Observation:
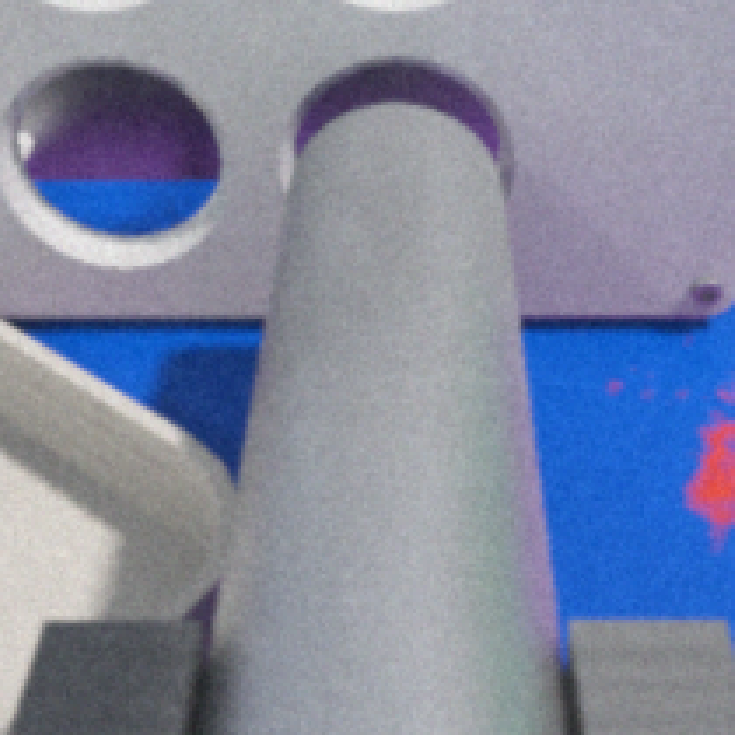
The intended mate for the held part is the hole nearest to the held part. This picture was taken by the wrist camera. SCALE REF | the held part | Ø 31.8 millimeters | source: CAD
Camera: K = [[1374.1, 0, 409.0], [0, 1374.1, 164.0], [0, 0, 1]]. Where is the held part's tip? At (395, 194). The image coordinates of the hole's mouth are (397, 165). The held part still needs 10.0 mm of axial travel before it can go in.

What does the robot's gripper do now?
It's lined up and straight, so guide it straight in.
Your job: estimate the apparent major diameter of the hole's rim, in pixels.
209 px
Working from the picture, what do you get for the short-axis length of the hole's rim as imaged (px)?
186 px
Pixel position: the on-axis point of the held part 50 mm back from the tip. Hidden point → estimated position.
(391, 397)
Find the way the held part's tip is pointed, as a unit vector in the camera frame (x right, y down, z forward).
[0.00, -0.45, 0.89]
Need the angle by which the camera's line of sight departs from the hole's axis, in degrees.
27 degrees
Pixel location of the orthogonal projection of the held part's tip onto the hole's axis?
(397, 196)
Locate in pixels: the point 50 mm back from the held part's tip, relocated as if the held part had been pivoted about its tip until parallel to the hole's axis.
(393, 397)
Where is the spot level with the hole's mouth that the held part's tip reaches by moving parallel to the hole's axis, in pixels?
(395, 164)
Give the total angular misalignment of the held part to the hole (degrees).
0 degrees
